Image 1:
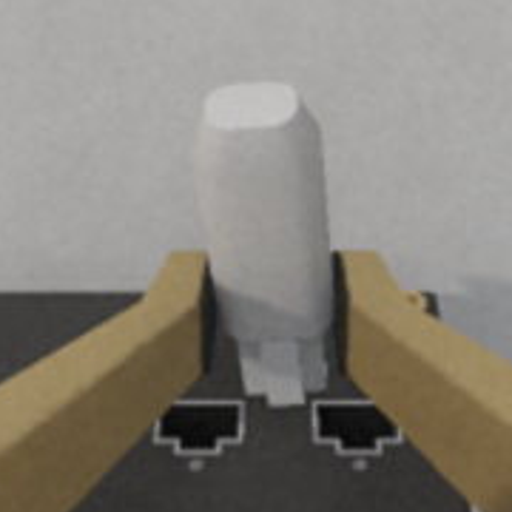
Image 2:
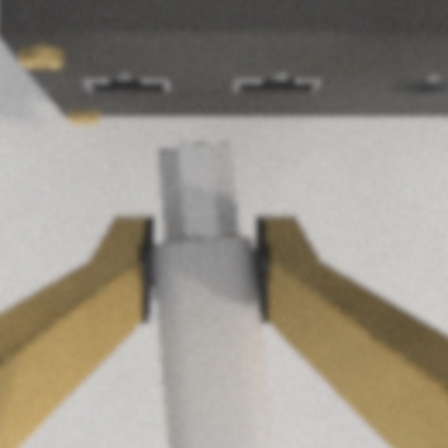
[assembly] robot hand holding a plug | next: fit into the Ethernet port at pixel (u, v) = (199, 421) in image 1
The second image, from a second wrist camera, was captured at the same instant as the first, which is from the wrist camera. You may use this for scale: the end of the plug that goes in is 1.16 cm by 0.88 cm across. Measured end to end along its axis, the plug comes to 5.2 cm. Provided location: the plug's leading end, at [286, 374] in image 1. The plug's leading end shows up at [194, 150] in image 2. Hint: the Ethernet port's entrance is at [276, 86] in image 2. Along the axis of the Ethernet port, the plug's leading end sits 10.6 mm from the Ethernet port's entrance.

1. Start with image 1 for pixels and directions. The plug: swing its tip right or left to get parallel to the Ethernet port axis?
left
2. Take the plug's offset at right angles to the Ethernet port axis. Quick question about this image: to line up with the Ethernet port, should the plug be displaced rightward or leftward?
It should be displaced leftward.
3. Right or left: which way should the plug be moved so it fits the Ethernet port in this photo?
left
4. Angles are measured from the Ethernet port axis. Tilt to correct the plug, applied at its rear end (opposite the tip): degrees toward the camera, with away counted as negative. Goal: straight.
-7.1°
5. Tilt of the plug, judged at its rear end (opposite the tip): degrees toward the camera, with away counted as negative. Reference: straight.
7.1°
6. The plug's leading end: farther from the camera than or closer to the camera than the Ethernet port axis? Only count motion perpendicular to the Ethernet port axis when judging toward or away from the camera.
closer
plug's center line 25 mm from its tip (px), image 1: [271, 260]
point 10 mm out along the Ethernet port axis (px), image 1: [196, 375]
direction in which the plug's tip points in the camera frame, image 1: [0.09, 0.71, 0.70]
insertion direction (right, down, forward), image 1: [0.00, 0.79, 0.61]
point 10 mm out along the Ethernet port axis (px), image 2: [276, 147]
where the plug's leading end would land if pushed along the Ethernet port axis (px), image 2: [194, 85]
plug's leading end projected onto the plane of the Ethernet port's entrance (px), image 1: [285, 423]
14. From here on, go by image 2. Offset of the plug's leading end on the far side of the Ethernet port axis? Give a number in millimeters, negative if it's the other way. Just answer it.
-0.8
